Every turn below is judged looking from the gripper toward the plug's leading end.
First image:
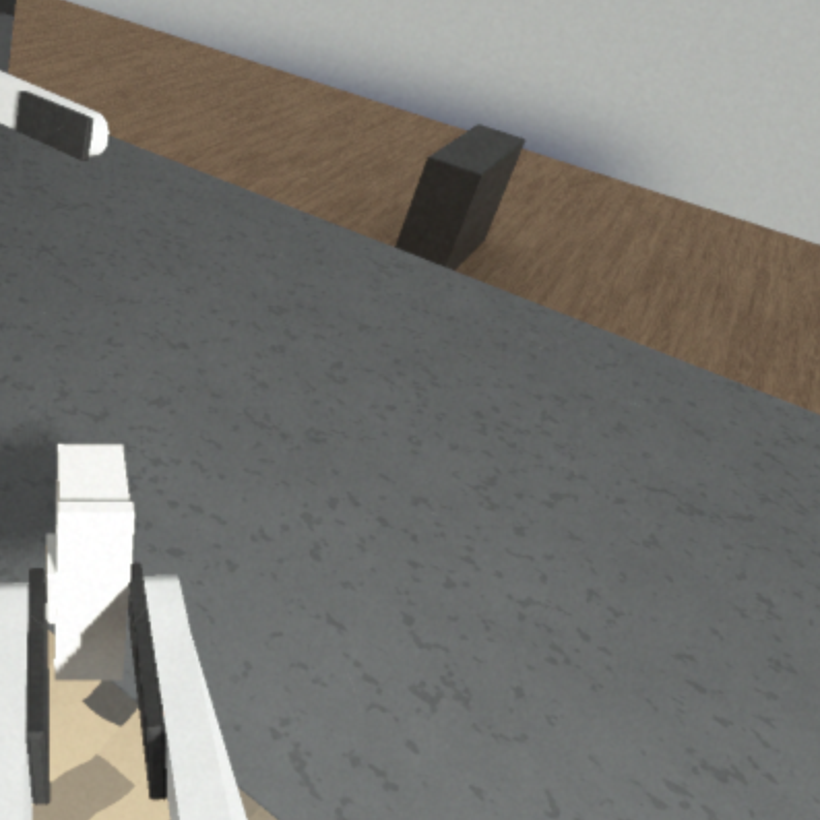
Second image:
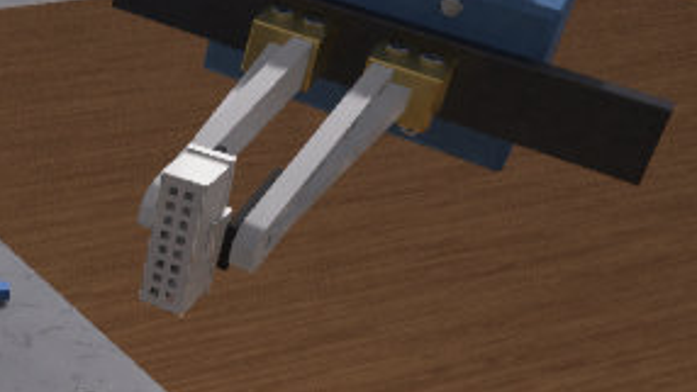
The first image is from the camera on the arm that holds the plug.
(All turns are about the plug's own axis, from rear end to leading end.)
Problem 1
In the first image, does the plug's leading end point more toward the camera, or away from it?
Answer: away

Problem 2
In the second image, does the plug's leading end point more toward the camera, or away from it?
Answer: toward

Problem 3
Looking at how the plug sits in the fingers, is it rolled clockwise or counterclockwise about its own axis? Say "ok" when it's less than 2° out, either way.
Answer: clockwise

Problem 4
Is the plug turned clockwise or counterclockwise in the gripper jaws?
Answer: clockwise
